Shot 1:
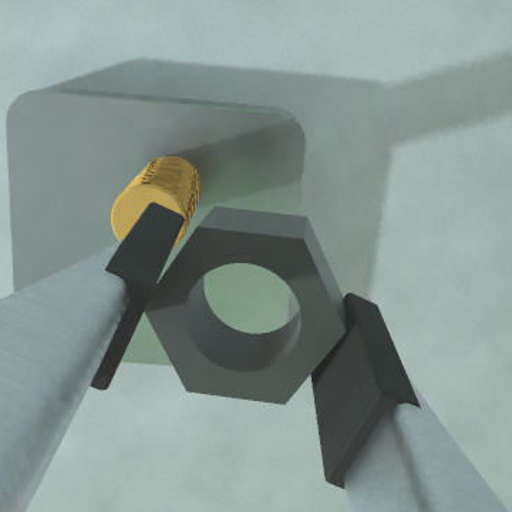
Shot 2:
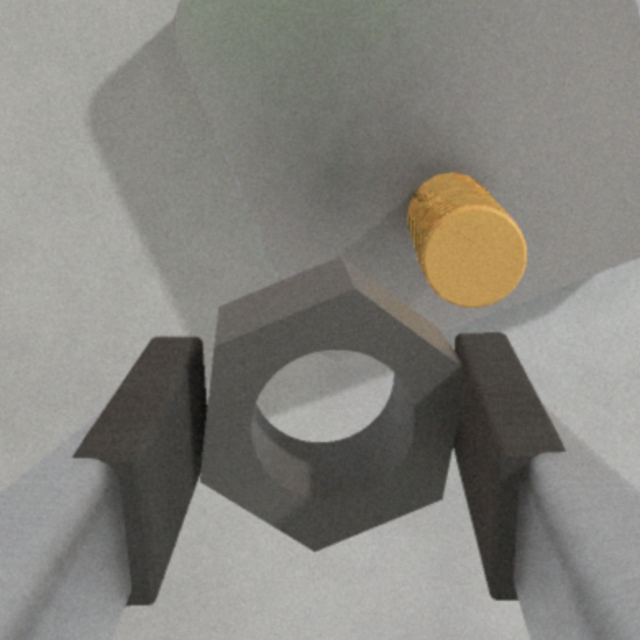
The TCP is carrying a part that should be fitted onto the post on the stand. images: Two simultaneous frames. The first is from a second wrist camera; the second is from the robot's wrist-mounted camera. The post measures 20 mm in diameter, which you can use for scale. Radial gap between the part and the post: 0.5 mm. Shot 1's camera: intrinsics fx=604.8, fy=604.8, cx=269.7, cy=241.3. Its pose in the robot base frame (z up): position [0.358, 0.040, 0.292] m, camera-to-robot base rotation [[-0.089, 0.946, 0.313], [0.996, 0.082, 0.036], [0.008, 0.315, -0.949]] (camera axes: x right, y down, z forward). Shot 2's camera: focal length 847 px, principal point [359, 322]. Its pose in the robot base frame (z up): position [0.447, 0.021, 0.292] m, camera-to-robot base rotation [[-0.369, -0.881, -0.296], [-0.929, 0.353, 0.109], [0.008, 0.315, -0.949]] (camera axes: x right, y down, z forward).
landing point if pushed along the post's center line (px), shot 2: [329, 307]
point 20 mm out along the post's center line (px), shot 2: [492, 289]
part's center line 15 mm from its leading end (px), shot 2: [332, 420]
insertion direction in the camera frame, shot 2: [-0.01, -0.32, 0.95]
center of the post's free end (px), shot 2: [474, 258]
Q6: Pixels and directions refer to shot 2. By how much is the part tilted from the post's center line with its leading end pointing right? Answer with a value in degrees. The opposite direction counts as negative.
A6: -6.4
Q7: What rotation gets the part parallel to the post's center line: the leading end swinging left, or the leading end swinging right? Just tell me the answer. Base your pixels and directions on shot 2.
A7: right
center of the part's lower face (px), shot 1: [253, 286]
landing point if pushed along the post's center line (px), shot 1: [256, 235]
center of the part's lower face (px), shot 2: [323, 377]
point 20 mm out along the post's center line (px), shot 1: [131, 246]
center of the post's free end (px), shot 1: [147, 221]
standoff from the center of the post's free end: 34.6 mm
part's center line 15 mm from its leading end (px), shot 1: [244, 314]
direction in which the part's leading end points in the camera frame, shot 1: [0.09, -0.27, 0.96]
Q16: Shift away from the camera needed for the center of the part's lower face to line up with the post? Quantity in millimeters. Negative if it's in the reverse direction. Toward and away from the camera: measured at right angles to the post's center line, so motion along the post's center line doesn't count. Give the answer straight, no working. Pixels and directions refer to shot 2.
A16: -3.4
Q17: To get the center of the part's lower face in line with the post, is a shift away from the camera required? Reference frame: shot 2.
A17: no
